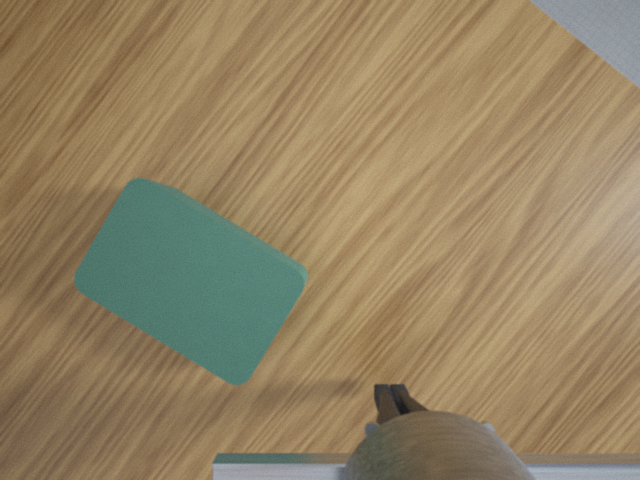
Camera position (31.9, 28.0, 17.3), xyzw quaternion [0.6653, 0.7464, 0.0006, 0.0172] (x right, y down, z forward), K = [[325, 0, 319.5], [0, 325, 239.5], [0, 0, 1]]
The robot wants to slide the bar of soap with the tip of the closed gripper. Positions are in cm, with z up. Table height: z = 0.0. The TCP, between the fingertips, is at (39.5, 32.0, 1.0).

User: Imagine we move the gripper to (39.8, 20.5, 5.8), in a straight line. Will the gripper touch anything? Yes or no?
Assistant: No

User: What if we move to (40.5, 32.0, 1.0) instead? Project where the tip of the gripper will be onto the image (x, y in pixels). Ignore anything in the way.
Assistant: (387, 410)
